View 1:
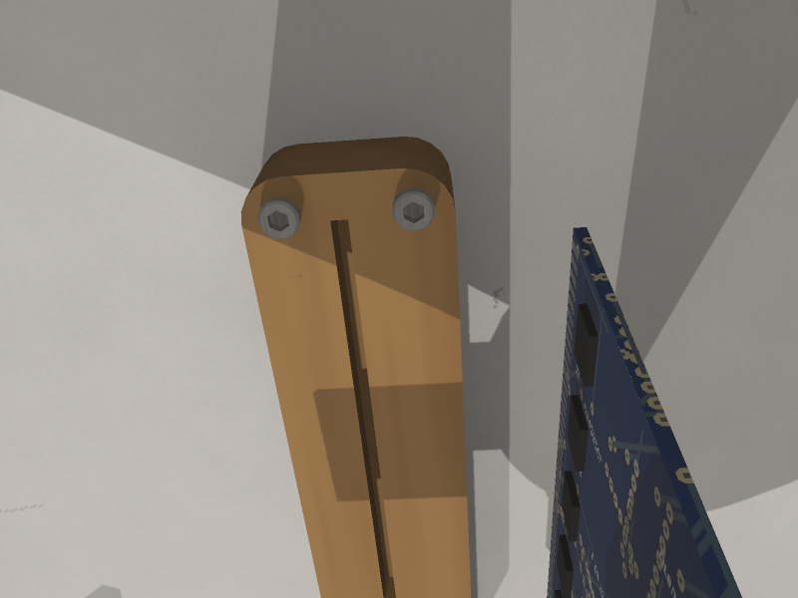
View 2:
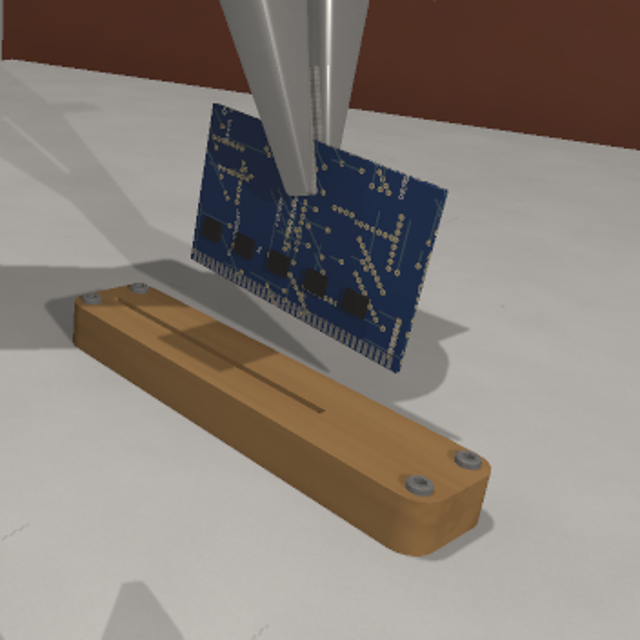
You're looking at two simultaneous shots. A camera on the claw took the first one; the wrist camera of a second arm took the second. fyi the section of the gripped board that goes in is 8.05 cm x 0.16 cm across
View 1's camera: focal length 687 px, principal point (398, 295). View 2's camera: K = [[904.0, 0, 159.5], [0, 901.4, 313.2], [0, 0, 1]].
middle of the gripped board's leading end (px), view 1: (561, 454)
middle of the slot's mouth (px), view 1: (369, 447)
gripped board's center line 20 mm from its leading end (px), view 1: (588, 570)
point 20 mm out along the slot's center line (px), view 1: (361, 547)
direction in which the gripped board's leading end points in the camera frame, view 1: [0.02, -0.57, 0.82]
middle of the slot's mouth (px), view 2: (207, 348)
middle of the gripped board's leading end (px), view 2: (284, 310)
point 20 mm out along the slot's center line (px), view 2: (214, 278)
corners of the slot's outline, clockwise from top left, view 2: (114, 299), (120, 298), (322, 408), (316, 411)
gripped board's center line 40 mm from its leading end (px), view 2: (310, 176)
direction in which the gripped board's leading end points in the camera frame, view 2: [-0.12, 0.89, 0.44]
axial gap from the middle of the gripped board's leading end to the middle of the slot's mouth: 5 mm
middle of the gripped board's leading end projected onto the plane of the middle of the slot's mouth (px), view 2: (282, 324)
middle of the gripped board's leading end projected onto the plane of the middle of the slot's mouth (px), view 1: (556, 434)

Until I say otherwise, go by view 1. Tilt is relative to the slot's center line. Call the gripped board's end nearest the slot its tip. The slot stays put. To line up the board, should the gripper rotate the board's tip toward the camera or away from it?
Rotate the tip 3.9° away from the camera.

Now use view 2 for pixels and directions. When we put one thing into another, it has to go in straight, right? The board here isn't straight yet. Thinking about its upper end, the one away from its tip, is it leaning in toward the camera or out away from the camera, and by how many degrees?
In toward the camera, 2.9 degrees.

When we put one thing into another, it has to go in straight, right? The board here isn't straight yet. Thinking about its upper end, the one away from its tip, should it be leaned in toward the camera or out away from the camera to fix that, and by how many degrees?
Out away from the camera, 2.9 degrees.
